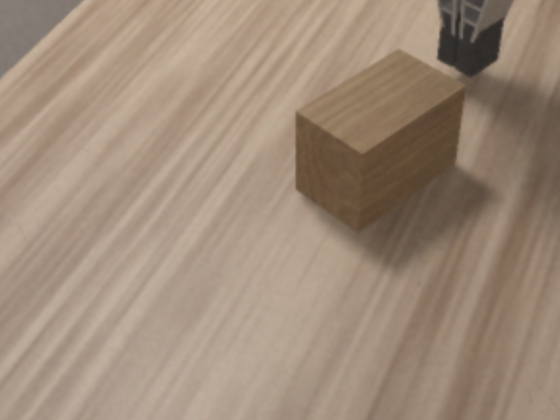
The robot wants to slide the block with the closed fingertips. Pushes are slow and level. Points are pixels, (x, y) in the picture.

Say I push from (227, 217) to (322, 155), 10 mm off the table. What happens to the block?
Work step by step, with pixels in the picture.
In the picture, it goes mostly right.
The center of mass is at (379, 138). Projected to the push's height, it's at (378, 156).
The push's line passes above the center of mass.
Pushing right, above the center of mass, turns it clockwise.
Answer: It slides, and turns clockwise by about 10° (seen from above).
